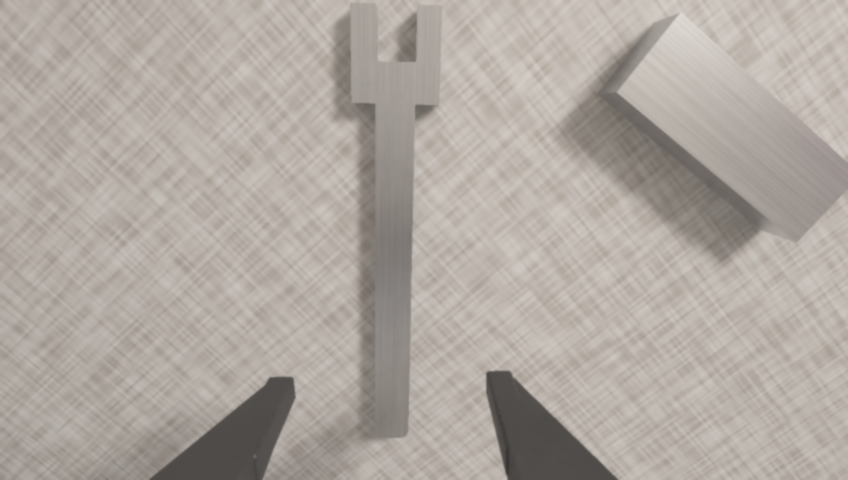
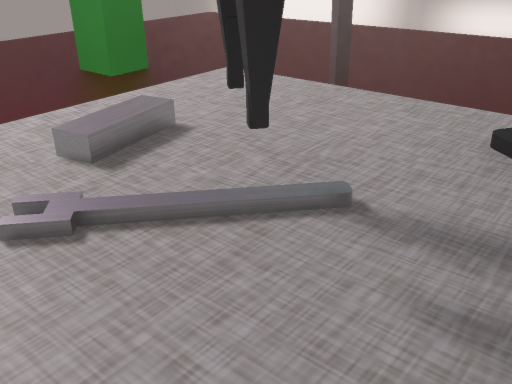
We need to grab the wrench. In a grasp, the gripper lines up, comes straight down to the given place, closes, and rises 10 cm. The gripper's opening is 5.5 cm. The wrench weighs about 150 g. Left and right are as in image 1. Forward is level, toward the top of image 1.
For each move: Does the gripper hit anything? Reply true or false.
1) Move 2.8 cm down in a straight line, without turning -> false
